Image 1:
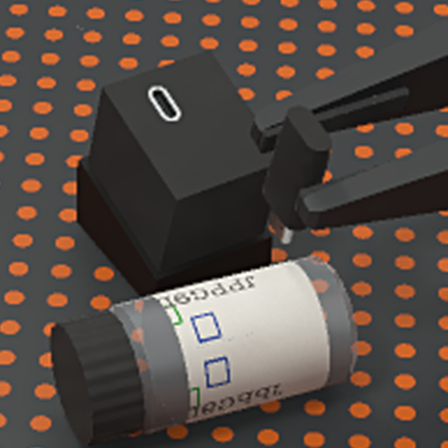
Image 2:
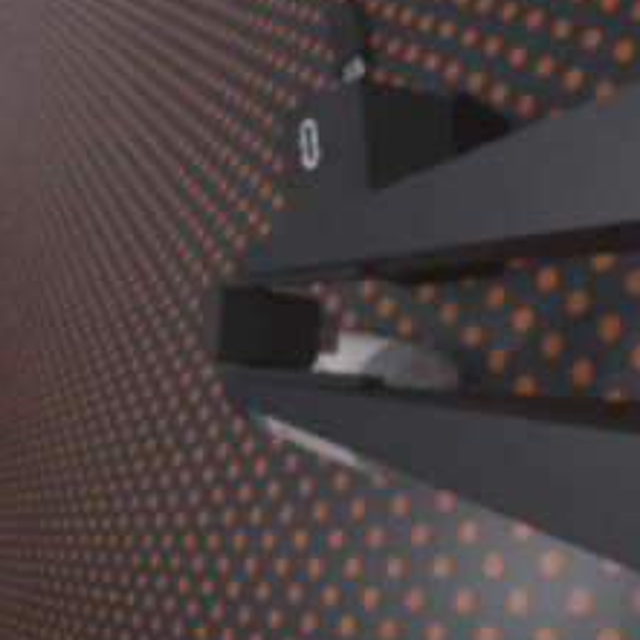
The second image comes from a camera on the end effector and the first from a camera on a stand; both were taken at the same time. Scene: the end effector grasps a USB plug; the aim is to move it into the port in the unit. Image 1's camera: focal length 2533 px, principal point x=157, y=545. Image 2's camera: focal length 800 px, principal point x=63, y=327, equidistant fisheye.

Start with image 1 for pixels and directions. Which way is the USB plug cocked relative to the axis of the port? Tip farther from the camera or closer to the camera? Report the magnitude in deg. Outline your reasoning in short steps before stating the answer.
Tip at x=278, y=230
30 mm back along its center line: x=308, y=133
If it were straight, that would be at x=305, y=145
The difference has a component of 13.4 px farther from the camera
At about 3.65 px/mm, that's 13.4 / 3.65 = 3.7 mm
Its rear end leans asin(3.7 / 30) = 7° that way, so its tip points closer to the camera
Answer: 7° closer
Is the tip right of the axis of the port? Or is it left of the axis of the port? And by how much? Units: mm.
32.1 mm right
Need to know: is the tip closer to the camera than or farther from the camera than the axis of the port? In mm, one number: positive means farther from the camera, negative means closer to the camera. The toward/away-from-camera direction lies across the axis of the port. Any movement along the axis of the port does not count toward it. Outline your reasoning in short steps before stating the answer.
Image 1: tip at x=278, y=230, port at x=164, y=103
Image 2: tip at x=335, y=336, port at x=309, y=143
Let g be the gap along the axis, d the offset away from image 1's camera, and s the offset to the right in image 1
s ≈ 32.1 mm
In image 1 it looks -21.3 mm out along the axis: 0.65 g + 0.76 d - 0.03 s = -21.3
In image 2 it looks -11.0 mm out along the axis: 0.8 g - 0.23 d - 0.55 s = -11.0
Solving: g = 0.5 mm, d = -27.2 mm
Answer: -27.2
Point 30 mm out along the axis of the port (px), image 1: x=184, y=15
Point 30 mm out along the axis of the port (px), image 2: x=188, y=126
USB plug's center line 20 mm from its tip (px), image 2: x=259, y=327
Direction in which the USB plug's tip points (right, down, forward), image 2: [0.91, 0.10, 0.41]
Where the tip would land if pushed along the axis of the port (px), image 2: x=337, y=336
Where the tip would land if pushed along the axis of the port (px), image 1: x=278, y=232
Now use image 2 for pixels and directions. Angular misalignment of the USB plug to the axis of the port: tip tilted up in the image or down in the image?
Down
